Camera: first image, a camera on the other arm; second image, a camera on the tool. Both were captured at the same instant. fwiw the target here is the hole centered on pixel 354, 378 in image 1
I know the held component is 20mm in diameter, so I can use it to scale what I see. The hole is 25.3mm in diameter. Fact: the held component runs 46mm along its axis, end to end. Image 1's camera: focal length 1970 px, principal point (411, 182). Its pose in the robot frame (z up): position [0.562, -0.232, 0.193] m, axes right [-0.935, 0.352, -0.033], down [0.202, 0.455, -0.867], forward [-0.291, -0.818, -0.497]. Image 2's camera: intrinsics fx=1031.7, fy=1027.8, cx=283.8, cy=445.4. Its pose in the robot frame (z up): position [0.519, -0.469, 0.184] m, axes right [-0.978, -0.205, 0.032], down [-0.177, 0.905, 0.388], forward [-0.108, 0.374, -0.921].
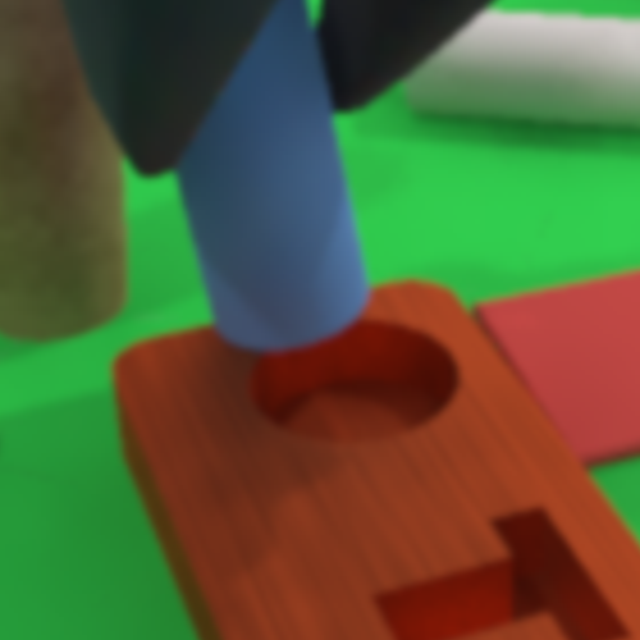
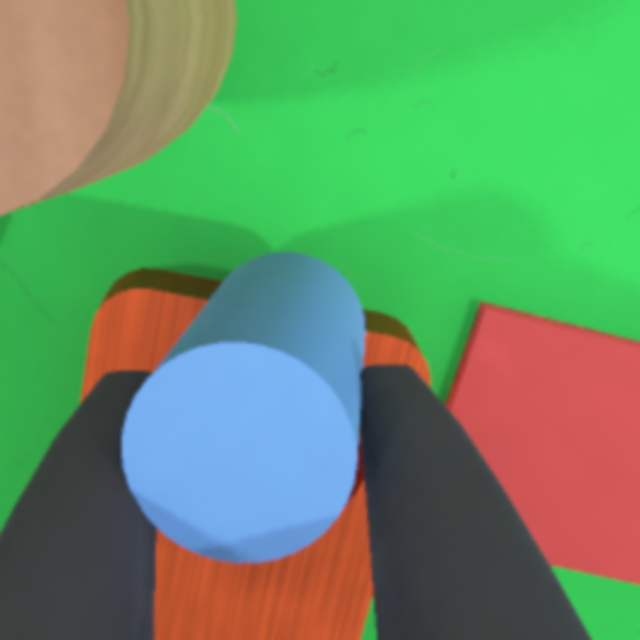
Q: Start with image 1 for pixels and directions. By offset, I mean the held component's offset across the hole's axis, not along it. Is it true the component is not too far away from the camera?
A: No
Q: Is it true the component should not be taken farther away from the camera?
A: Yes
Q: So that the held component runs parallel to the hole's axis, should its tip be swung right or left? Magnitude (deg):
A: 8° left
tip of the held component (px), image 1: (290, 301)
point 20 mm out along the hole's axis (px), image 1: (346, 235)
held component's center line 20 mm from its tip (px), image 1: (258, 166)
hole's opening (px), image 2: (278, 448)
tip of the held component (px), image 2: (285, 330)
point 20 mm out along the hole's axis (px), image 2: (283, 515)
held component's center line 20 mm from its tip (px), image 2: (269, 373)
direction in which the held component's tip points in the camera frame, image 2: [0.09, -0.34, 0.94]
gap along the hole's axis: 0.15 cm
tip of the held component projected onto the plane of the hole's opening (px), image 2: (285, 327)
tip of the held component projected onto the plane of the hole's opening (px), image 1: (291, 311)
